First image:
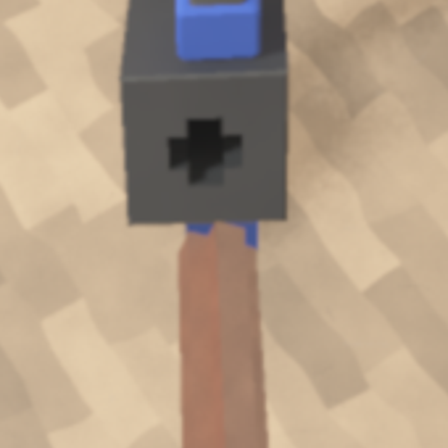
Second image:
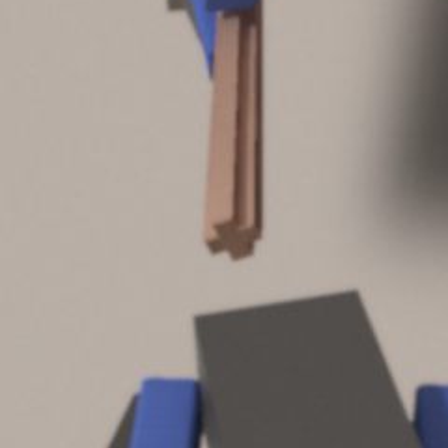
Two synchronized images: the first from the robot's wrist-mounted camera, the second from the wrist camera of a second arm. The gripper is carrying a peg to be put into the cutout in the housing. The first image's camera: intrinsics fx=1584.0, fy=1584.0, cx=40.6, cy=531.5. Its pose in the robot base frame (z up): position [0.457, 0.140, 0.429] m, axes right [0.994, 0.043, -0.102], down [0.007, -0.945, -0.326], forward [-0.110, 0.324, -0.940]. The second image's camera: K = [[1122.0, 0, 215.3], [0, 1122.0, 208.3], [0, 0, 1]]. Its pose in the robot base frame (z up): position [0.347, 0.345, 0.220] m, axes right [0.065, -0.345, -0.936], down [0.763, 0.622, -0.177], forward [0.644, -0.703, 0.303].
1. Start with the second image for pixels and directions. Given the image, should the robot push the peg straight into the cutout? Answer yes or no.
No. Tilt the peg's rear end 11° to the left and 4° nearer to the camera, pivoting on its tip. Turn it 22° anticlockwise, as seen from its rear end. Move the peg 1.2 mm to the right and 1.4 mm nearer to the camera. Then push it straight in.

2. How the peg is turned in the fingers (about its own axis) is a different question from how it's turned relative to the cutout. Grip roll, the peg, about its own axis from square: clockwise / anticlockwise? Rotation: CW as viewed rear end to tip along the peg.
Clockwise

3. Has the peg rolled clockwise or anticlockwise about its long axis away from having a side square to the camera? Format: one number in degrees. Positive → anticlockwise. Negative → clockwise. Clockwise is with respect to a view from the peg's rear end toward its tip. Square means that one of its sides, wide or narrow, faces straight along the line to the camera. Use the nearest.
-25

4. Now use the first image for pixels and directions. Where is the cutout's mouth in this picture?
x=205, y=152

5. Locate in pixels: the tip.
x=216, y=248

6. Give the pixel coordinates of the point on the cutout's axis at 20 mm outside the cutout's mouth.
x=203, y=232

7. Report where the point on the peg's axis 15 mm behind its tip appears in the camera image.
x=220, y=342

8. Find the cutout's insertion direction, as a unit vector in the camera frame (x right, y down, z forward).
[0.09, -0.65, 0.76]

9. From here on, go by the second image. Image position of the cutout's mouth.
x=276, y=357

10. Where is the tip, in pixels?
x=232, y=240

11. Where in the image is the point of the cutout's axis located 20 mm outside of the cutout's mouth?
x=245, y=255

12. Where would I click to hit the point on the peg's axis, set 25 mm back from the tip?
x=235, y=143

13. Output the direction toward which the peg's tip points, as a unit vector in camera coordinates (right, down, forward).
[-0.03, 0.62, -0.78]

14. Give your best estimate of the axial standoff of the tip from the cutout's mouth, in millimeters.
25.3 mm

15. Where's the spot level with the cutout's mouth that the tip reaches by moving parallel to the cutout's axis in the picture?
x=269, y=366

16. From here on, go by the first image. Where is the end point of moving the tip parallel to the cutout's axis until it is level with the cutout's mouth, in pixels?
x=217, y=145
